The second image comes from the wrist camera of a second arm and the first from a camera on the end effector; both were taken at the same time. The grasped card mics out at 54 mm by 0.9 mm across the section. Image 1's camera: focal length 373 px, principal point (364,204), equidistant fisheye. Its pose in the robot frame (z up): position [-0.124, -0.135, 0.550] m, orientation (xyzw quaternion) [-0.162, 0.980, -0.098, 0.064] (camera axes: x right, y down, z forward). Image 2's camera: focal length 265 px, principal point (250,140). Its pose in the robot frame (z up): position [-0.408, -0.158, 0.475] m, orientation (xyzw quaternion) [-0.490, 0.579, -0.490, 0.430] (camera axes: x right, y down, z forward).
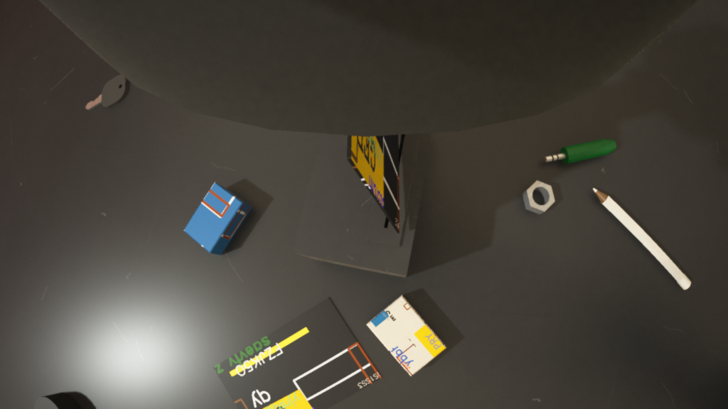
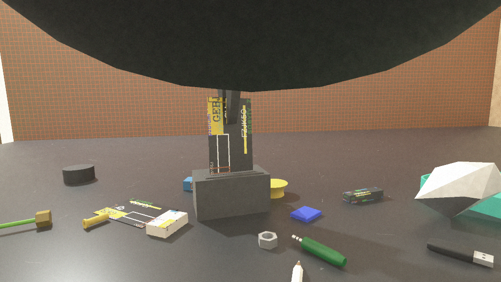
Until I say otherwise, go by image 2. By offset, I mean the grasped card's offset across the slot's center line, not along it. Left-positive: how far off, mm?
2 mm

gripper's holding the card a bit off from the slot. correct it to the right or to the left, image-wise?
to the right

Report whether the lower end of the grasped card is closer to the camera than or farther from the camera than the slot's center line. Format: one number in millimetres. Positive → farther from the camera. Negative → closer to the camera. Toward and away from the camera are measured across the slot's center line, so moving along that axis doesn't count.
-1

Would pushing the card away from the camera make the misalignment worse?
No

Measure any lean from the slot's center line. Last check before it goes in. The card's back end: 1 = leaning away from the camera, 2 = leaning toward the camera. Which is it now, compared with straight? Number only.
1

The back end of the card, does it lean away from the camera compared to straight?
Yes

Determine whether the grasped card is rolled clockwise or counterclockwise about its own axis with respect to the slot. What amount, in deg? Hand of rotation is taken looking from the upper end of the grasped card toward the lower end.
11° counterclockwise

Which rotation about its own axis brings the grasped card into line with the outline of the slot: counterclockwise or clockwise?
Clockwise
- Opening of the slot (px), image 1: (397,168)
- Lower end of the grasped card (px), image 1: (398,172)
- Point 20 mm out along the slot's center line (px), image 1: (396,153)
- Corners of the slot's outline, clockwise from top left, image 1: (405,115), (408,116), (387,226), (384,225)
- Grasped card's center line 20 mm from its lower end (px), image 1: (391,155)
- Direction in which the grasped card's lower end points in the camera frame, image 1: [0.21, 0.25, 0.95]
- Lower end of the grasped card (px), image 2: (232,172)
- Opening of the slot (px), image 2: (234,173)
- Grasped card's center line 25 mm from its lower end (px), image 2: (231,150)
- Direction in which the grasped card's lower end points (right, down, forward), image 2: [0.03, 1.00, 0.03]
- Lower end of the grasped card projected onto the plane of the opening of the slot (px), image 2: (232,173)
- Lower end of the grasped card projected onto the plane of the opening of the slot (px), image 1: (398,174)

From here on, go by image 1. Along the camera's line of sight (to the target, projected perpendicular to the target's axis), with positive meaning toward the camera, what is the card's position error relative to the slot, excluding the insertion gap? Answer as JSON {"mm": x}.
{"mm": 3}

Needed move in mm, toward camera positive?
-3 mm
